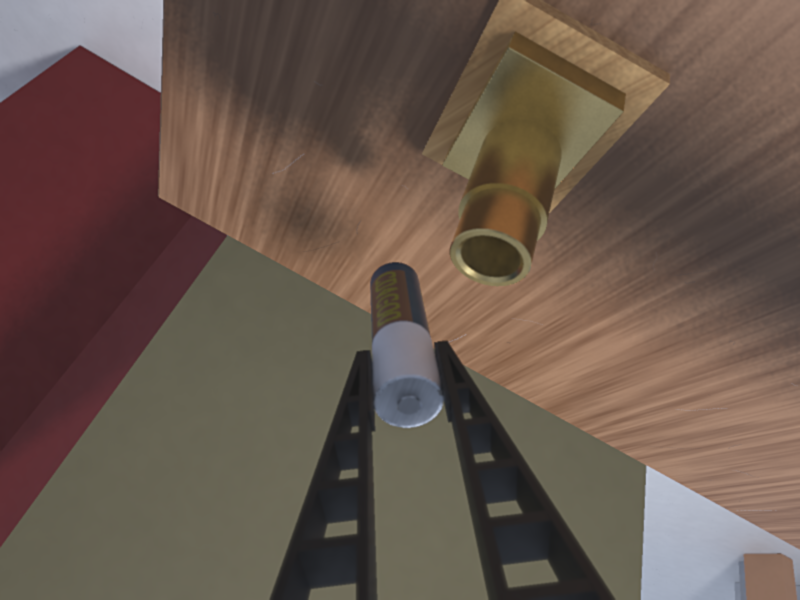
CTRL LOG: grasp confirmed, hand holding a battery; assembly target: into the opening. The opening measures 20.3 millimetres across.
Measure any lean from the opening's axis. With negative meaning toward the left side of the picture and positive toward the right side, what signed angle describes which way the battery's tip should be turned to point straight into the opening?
+16°
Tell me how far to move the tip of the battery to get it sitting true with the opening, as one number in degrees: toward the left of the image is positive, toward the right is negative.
-16°
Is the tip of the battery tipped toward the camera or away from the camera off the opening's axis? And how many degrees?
away, 28 degrees
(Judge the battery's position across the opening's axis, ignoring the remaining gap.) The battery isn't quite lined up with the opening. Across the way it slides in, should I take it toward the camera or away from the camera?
toward
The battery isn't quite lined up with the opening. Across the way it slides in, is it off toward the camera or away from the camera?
away
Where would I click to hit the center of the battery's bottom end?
x=394, y=283
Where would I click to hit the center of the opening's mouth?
x=489, y=260
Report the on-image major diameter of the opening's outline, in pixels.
61 px
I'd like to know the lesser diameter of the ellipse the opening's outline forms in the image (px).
40 px
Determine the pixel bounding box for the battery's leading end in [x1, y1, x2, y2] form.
[370, 261, 418, 304]
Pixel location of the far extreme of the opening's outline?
x=480, y=277
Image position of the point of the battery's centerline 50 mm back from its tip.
x=404, y=367
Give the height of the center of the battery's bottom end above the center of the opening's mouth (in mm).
4.7 mm
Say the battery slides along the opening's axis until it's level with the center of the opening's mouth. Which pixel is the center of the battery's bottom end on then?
x=398, y=274
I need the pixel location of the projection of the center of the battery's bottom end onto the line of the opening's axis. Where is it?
x=486, y=270
